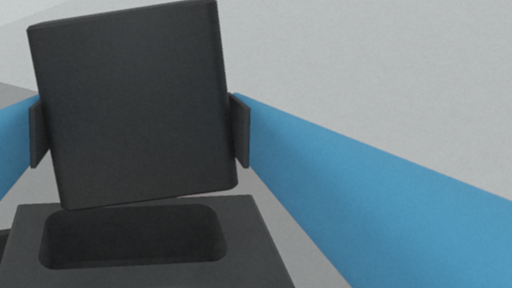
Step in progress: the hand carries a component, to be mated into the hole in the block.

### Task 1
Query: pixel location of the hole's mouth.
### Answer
(132, 233)

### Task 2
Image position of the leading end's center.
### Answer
(149, 186)

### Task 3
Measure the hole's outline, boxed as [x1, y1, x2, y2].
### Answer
[35, 203, 232, 271]

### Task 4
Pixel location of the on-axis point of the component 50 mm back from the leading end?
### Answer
(123, 22)

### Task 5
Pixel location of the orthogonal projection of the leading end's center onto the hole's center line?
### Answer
(132, 192)

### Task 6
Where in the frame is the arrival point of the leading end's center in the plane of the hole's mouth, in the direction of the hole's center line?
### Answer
(148, 227)

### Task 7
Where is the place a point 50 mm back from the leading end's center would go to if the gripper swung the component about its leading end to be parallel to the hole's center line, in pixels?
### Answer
(150, 27)

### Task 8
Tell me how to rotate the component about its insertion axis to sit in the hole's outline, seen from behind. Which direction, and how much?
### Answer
Counterclockwise, 3.7 degrees

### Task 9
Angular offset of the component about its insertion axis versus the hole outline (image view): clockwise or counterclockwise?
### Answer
clockwise

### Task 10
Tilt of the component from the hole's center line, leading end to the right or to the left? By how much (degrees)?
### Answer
right, 8.7 degrees

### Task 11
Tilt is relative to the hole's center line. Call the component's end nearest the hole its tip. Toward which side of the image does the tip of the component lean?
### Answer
Right

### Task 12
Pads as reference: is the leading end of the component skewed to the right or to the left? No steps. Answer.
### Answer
right

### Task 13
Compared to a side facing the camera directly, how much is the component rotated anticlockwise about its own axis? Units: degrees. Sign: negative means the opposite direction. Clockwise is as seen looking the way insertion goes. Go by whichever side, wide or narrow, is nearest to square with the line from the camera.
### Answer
-3.7

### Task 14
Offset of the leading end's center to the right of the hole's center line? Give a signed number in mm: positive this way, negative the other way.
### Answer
+5.0

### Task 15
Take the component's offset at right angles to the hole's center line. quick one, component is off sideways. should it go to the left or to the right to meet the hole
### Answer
to the left

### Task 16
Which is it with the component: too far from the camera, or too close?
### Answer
Too far from the camera, 2.9 mm.

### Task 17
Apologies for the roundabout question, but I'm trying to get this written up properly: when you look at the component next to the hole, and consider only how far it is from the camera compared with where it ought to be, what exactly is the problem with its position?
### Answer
It's too far from the camera

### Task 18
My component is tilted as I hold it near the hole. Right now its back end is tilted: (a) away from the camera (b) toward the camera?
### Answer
a
